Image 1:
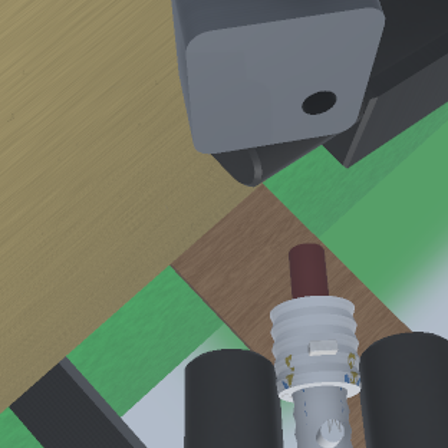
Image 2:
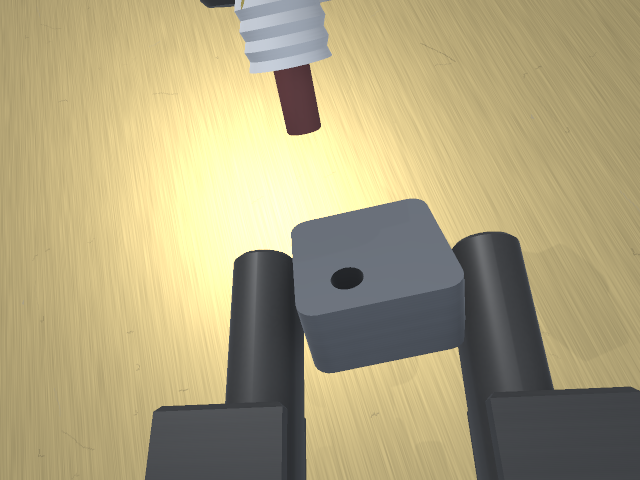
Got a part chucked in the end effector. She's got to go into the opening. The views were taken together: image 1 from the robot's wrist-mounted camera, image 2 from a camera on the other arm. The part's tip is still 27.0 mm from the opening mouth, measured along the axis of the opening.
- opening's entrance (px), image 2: x=347, y=278
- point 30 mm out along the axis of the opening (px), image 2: x=314, y=130
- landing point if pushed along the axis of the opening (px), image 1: x=271, y=116
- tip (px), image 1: x=306, y=251
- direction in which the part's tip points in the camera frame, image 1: [-0.05, -0.94, 0.34]
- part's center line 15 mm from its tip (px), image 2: x=285, y=36
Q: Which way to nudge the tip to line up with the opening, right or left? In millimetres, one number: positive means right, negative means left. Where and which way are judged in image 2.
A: 1.6
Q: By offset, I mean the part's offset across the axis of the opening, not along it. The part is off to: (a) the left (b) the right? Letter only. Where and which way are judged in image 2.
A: a
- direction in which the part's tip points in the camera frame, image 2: [0.19, 0.88, 0.44]
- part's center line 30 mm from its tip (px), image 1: x=322, y=429
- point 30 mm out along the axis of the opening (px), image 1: x=362, y=253
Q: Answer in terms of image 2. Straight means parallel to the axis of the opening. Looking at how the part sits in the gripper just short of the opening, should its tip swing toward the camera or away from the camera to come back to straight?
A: Its tip should swing 9° away from the camera.
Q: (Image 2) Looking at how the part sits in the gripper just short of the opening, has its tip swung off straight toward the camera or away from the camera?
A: Its tip has swung 9° toward the camera.
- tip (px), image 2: x=304, y=130
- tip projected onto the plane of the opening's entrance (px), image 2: x=333, y=253
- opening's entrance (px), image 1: x=319, y=103
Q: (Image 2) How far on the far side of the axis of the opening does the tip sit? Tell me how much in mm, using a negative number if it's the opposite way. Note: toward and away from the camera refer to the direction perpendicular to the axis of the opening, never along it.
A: 8.6
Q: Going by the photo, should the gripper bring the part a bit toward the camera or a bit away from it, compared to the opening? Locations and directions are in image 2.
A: A bit toward the camera, 8.6 mm.
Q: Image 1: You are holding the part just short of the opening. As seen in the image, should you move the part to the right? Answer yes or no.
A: Yes
